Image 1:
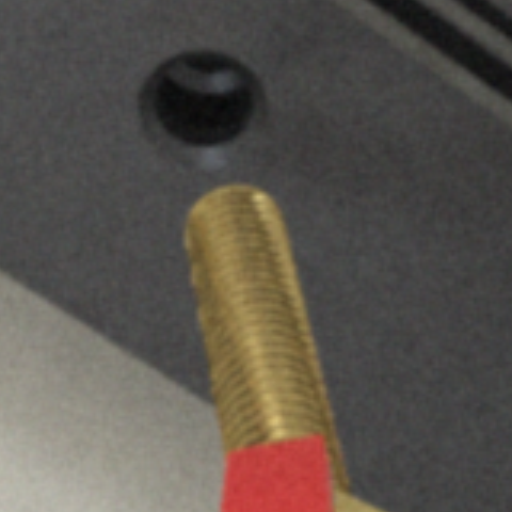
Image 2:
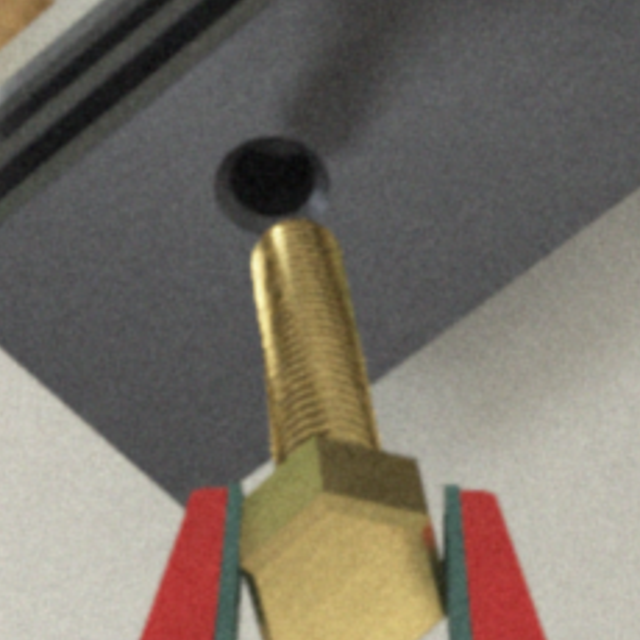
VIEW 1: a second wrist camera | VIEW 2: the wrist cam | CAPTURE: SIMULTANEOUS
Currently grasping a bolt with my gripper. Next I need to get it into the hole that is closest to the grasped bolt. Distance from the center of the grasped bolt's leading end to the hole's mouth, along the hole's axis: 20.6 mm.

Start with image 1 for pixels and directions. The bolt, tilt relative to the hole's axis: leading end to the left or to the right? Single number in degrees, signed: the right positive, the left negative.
-9
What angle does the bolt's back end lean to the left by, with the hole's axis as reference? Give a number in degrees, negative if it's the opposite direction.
-9
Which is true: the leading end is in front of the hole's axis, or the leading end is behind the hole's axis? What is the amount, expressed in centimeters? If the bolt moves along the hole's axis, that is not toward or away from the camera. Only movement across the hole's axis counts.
behind, 0.25 cm
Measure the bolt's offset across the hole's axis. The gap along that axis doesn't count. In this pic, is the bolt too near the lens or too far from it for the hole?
Too far
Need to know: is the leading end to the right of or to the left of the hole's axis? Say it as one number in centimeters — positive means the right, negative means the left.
0.44
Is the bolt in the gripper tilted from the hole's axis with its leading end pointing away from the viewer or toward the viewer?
toward
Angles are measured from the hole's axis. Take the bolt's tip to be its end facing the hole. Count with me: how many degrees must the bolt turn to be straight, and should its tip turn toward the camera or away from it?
3 degrees, away from the camera.
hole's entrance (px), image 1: (203, 110)
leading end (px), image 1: (234, 225)
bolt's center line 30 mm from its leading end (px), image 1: (271, 406)
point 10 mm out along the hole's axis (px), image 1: (198, 151)
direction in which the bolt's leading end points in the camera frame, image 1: [-0.13, -0.46, 0.88]
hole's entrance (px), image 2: (272, 187)
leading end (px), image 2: (297, 257)
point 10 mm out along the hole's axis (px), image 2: (268, 232)
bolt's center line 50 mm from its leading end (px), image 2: (337, 515)
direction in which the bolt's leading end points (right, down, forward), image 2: [-0.09, -0.23, 0.97]
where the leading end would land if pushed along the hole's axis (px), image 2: (302, 162)
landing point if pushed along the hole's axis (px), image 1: (241, 134)
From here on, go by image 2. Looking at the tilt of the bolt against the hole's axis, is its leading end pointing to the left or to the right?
left
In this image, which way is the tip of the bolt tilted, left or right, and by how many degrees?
Left, 5 degrees
